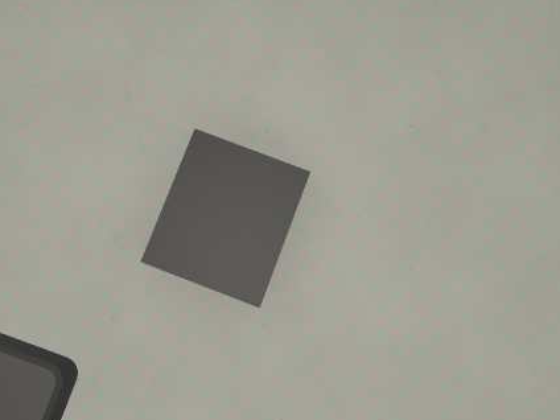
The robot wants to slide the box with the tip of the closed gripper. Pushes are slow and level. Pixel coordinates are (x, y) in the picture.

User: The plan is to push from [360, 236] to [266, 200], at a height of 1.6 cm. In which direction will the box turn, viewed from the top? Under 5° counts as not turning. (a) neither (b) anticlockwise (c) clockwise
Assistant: b

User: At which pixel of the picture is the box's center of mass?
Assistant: [227, 218]
